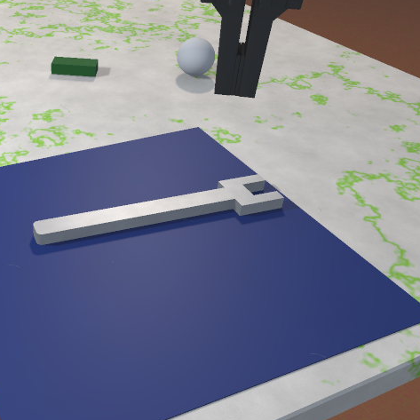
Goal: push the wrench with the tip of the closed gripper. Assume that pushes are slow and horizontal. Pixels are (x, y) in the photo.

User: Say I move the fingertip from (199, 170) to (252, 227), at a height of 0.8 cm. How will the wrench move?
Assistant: It slides, and turns clockwise by about 30° (seen from above).
